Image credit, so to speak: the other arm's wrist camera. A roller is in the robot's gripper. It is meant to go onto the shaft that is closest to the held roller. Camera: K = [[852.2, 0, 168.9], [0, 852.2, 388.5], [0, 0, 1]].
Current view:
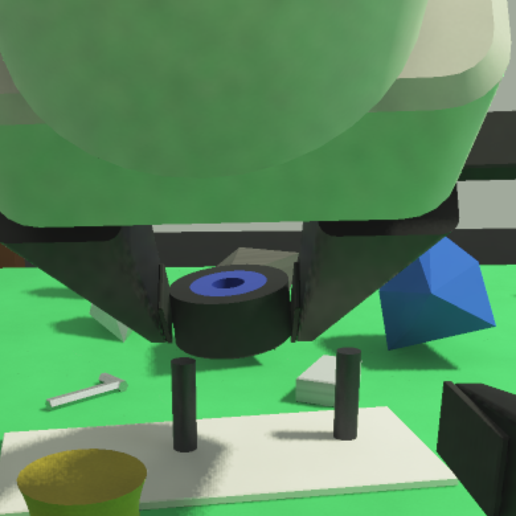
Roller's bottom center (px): [233, 336]
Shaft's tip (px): [183, 361]
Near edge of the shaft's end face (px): [182, 364]
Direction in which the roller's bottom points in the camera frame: [0.12, 0.90, 0.42]
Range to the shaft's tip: 27.8 cm
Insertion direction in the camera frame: [0.03, 0.94, 0.34]
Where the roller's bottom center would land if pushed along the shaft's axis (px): [233, 357]
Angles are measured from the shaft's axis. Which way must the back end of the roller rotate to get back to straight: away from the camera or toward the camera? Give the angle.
Away from the camera, 5°
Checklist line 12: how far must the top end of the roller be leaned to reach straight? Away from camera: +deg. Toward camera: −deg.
5°
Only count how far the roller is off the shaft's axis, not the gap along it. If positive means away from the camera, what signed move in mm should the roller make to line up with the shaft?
-2.7 mm
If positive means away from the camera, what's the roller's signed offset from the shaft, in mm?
+2.7 mm
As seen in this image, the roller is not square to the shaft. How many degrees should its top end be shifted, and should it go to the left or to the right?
5 degrees, to the right
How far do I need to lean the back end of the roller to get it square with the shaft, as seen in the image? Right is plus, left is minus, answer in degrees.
5°
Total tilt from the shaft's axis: 8°
